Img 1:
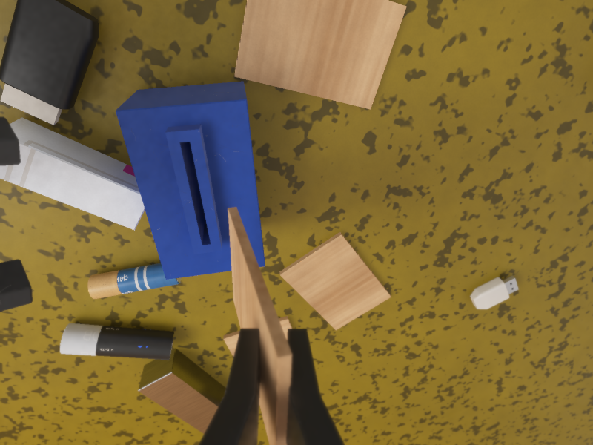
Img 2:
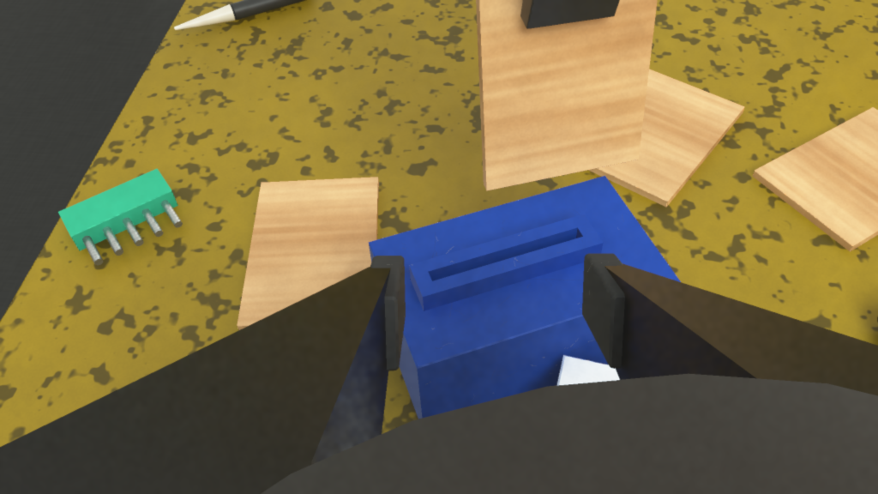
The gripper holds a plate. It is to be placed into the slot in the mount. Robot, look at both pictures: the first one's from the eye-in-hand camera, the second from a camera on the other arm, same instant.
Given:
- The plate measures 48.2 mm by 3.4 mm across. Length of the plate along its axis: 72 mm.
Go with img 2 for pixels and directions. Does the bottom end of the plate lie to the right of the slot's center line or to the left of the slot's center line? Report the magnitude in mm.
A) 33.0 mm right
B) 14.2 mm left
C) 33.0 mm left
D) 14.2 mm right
D

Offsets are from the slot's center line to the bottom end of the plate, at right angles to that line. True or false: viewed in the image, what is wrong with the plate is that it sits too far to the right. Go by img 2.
True

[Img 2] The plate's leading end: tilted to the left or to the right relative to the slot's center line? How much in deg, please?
3 degrees right

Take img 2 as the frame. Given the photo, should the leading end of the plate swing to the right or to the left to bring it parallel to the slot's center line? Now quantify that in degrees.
3 degrees left

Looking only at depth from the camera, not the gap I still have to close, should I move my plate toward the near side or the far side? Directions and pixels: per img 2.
Toward the near side.

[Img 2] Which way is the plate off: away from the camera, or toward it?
away

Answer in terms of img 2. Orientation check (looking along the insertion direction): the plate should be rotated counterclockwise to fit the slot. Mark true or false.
True

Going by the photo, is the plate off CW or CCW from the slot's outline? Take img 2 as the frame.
It's off 5° CW.

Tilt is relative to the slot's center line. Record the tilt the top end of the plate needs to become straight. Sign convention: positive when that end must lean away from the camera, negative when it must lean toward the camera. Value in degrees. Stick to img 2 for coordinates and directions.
-9°

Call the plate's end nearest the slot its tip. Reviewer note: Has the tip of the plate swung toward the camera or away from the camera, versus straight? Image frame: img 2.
The tip has swung 9° toward the camera.

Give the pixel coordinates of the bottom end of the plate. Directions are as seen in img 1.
(234, 256)

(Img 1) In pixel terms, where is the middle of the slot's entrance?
(196, 197)

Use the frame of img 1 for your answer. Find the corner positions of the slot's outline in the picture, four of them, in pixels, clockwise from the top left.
(179, 142), (189, 141), (210, 244), (202, 245)

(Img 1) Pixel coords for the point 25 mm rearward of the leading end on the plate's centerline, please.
(246, 296)

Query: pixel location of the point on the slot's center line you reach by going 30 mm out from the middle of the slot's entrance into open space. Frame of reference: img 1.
(189, 236)

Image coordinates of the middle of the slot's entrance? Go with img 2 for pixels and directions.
(506, 253)

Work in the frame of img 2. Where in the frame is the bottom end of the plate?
(561, 172)

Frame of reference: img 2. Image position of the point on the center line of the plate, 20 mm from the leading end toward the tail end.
(563, 114)

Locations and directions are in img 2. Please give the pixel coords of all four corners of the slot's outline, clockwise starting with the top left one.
(427, 271), (577, 227), (583, 236), (432, 281)

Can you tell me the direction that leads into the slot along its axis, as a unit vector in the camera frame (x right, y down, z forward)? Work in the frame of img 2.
[0.03, 0.65, 0.76]

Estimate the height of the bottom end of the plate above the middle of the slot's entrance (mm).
14.2

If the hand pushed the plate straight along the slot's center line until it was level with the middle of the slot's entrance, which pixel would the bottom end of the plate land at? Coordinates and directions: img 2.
(557, 204)

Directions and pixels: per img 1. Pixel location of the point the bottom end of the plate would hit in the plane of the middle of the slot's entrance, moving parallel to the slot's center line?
(234, 238)
